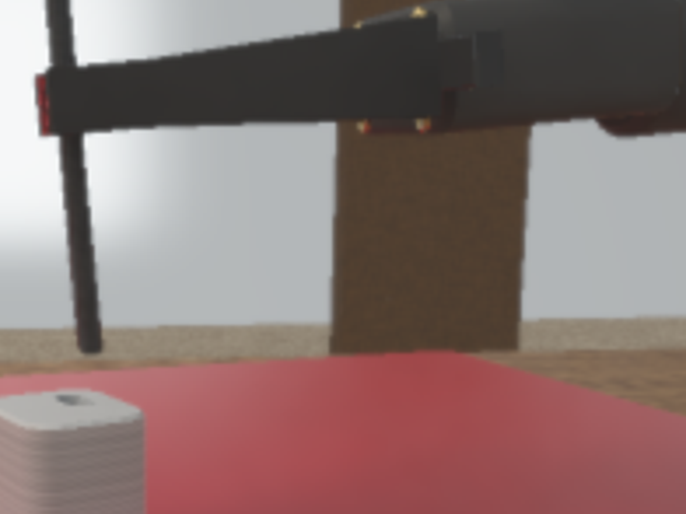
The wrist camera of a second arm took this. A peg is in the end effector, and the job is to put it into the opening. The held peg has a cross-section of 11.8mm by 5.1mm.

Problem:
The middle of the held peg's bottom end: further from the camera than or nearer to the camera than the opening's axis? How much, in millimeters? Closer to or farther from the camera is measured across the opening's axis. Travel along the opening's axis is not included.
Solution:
Unclear from this view: probably between 10.0 mm nearer and 7.0 mm further. I'd look again from closer, or from another side.

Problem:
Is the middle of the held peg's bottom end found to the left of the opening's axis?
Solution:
no

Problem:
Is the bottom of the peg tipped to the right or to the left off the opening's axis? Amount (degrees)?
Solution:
right, 5°

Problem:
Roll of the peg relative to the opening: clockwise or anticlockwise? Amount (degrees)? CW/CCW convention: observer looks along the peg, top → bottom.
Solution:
Unclear from this view: somewhere between 31° clockwise and 2° anticlockwise. I'd look again from closer, or from another side.
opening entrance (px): (74, 400)
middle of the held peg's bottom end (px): (90, 351)
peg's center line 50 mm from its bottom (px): (69, 132)
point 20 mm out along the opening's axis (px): (74, 314)
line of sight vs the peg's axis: 79°
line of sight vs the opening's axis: 78°
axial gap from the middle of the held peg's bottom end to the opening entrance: 10.7 mm
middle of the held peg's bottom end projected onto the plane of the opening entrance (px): (90, 396)
